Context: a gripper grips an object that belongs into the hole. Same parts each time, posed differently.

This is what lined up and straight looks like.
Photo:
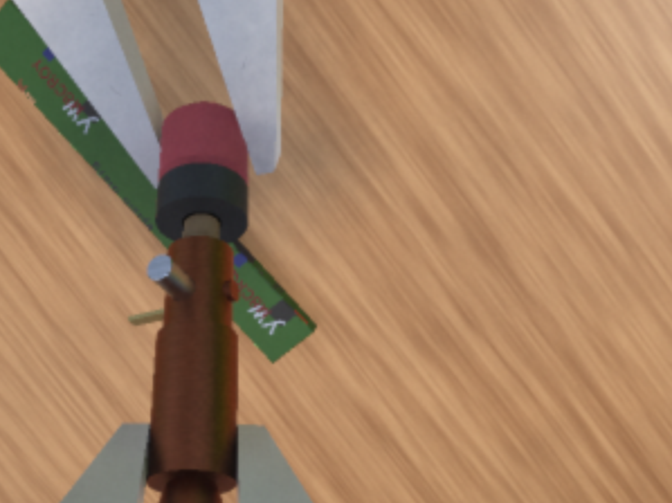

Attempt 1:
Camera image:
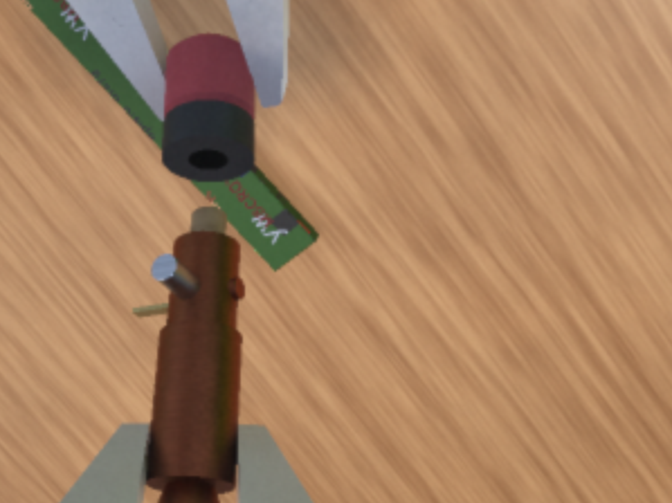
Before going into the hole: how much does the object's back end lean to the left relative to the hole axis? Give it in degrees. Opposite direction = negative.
2

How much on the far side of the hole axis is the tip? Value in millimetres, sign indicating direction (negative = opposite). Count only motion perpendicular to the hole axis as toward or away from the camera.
2

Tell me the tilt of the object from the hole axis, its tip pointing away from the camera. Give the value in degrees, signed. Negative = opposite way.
2
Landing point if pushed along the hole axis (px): (210, 166)
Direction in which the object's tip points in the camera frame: [0.04, -0.88, 0.46]

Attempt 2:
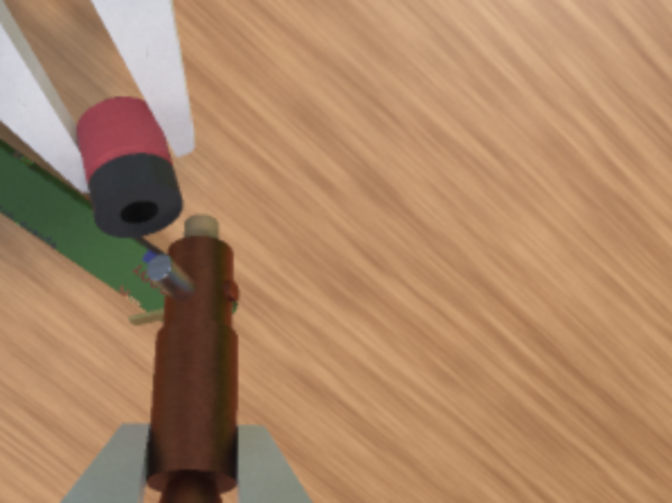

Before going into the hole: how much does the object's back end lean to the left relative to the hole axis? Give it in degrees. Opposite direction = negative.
15

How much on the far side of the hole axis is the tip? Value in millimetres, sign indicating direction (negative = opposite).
-2

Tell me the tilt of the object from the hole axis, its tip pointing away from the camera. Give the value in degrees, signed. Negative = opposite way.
1
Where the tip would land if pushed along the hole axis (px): (192, 191)
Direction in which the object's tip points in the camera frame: [0.00, -0.84, 0.54]

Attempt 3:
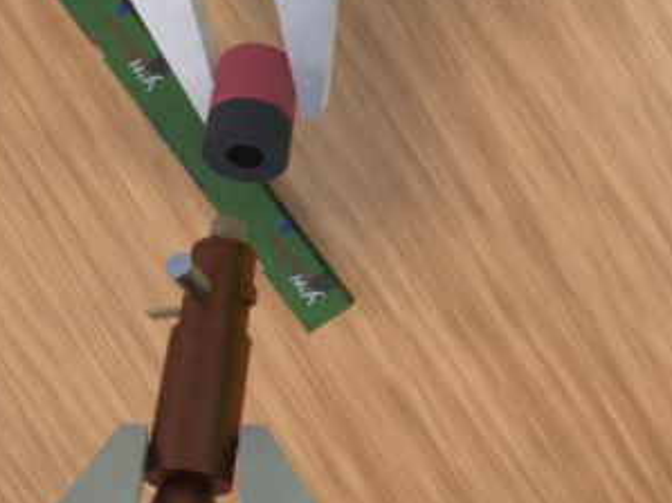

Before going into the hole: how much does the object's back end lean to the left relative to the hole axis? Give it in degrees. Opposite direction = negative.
0

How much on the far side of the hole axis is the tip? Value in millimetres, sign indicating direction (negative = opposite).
1

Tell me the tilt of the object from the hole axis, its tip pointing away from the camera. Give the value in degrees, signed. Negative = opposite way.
0
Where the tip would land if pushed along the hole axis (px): (239, 158)
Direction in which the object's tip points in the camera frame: [0.12, -0.84, 0.53]

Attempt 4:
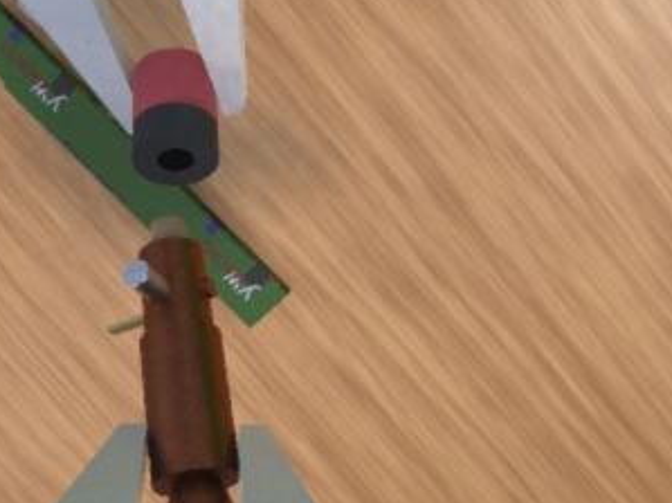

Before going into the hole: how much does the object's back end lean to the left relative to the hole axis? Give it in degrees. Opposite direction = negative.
-5

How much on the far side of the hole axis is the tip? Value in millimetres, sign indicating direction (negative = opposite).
-1
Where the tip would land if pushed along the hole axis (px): (167, 155)
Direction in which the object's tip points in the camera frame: [-0.15, -0.84, 0.53]

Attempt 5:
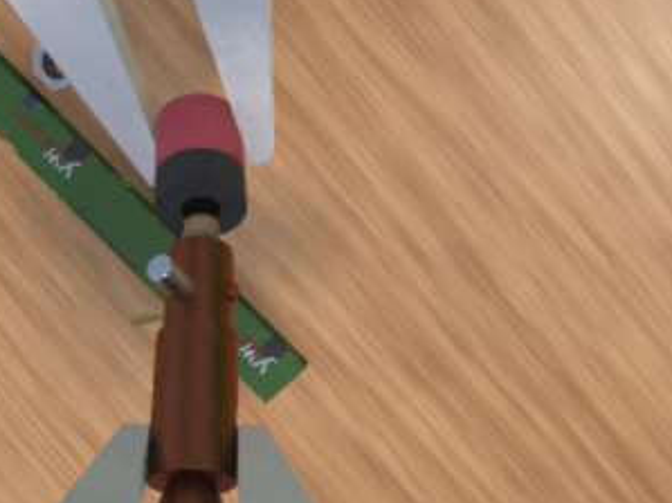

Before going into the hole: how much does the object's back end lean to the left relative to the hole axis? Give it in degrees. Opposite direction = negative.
3

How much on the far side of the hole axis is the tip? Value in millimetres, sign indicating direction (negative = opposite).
2

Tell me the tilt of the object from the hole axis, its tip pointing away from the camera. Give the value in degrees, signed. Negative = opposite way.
-5
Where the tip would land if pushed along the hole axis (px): (201, 217)
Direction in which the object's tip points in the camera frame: [0.00, -0.84, 0.54]

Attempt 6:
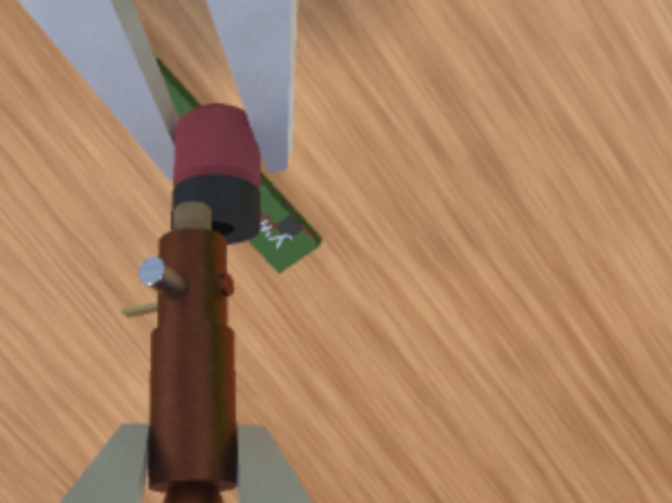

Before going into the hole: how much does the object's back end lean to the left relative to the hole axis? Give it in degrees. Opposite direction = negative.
-2

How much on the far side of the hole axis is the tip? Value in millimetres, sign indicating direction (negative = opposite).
-12

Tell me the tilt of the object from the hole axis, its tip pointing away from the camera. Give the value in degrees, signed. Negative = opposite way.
3
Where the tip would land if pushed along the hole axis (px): (192, 203)
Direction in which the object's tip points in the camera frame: [-0.03, -0.91, 0.41]

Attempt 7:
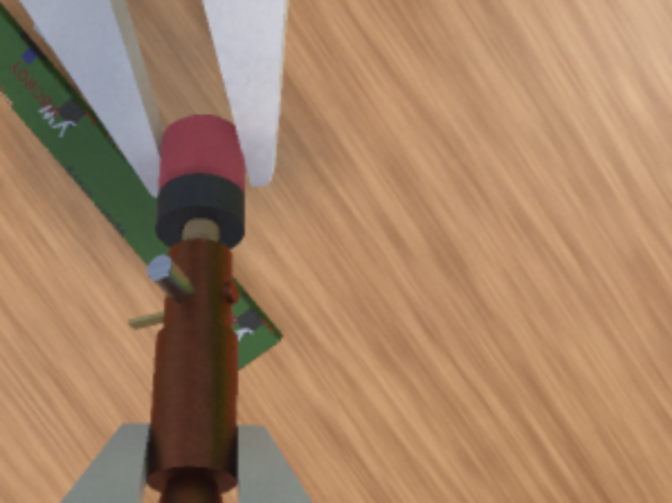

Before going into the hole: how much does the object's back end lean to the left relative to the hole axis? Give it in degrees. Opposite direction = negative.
0

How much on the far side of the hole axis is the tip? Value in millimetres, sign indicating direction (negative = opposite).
-4

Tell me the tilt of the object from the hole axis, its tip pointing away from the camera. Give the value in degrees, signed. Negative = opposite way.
2
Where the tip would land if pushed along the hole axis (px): (201, 220)
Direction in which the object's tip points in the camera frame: [0.00, -0.82, 0.57]
